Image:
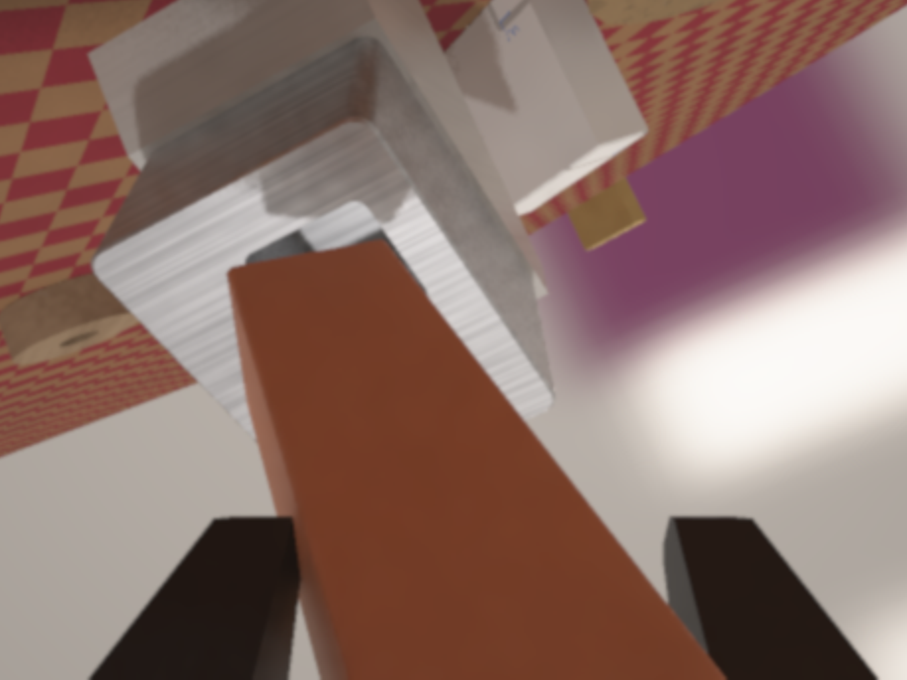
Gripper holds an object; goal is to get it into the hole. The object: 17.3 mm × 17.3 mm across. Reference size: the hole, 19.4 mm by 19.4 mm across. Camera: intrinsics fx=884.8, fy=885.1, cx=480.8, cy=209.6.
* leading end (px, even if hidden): (315, 320)
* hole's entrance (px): (338, 279)
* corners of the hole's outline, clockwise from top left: (239, 259), (359, 197), (432, 298), (318, 353)
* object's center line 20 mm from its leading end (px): (359, 414)
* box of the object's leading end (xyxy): [234, 244, 387, 396]
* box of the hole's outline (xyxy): [239, 197, 432, 353]
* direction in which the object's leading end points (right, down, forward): [-0.37, -0.32, 0.87]
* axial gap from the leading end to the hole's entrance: 23.4 mm
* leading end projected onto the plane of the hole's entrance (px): (332, 212)
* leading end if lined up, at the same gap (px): (323, 394)

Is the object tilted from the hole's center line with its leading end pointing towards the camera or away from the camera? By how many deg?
14 deg away

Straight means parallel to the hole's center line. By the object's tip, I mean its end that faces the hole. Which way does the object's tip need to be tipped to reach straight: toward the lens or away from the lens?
Toward the lens, by 14°.

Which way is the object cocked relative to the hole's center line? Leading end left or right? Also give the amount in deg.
16 deg left

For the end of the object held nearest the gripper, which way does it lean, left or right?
right

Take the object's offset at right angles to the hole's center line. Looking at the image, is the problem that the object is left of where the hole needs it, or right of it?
It's left of it.

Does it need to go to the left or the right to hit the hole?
right

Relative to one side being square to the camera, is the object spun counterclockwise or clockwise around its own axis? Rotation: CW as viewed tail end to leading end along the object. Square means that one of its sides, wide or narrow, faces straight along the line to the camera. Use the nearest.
clockwise

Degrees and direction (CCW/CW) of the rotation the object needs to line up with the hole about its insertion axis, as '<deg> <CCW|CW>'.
28 CCW

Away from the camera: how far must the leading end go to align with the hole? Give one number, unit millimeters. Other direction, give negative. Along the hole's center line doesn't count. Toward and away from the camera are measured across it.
10.7
